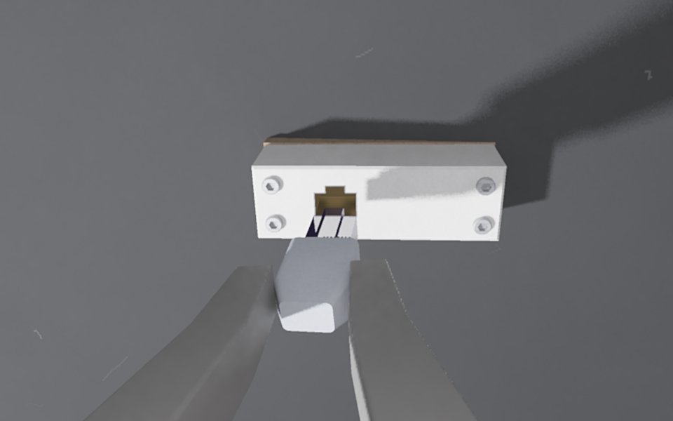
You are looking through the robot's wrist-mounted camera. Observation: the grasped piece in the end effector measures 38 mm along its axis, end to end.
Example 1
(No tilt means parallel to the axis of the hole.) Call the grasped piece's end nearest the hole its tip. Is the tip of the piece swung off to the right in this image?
Yes.
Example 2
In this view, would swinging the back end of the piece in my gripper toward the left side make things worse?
Yes
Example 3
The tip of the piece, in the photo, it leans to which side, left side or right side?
right
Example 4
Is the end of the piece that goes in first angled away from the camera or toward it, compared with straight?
toward
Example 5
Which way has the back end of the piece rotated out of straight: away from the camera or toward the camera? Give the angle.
Away from the camera, 6°
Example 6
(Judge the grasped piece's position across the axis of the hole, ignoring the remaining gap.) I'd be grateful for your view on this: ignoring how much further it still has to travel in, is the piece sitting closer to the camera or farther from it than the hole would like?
closer
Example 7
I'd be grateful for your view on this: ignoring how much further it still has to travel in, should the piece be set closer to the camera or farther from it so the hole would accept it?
farther
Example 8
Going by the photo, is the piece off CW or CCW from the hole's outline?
It's off 3° CCW.
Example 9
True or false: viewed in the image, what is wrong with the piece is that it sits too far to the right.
True
